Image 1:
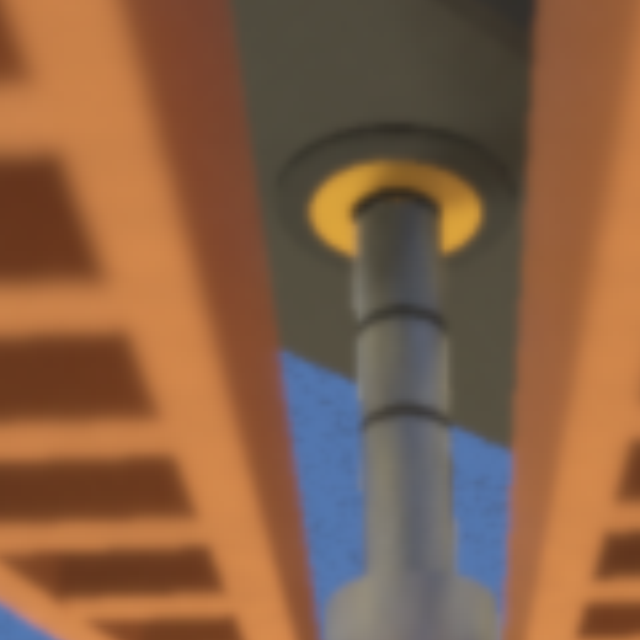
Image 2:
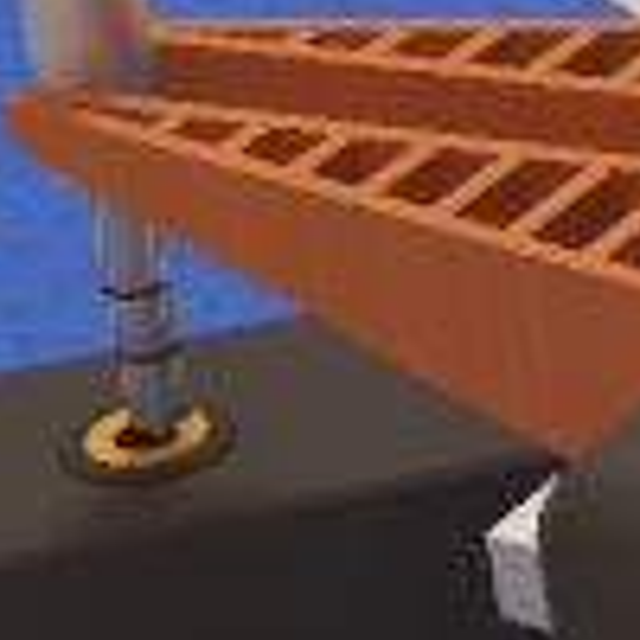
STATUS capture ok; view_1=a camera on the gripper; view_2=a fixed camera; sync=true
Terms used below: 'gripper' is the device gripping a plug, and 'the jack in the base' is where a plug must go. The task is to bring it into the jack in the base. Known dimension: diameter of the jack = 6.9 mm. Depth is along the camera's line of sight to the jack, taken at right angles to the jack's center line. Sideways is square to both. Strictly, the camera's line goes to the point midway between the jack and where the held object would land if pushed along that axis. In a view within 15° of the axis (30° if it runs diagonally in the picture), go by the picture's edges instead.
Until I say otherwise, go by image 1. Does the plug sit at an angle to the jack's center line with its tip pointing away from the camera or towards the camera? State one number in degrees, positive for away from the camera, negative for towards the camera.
3.5
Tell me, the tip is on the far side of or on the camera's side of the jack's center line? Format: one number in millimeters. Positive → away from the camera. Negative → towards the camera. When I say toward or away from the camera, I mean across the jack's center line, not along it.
-2.7
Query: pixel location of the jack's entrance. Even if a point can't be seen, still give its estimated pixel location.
(396, 213)
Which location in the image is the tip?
(397, 218)
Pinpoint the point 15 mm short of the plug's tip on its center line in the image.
(404, 408)
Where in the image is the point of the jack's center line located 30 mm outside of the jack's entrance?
(404, 604)
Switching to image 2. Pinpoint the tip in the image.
(161, 422)
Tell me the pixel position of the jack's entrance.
(146, 434)
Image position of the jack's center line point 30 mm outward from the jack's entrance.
(85, 174)
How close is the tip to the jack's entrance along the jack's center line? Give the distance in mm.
2.1 mm
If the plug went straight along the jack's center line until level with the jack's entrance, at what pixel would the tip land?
(165, 440)
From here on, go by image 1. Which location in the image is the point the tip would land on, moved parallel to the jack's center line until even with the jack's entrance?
(397, 191)
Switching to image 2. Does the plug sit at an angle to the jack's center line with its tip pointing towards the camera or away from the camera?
Away
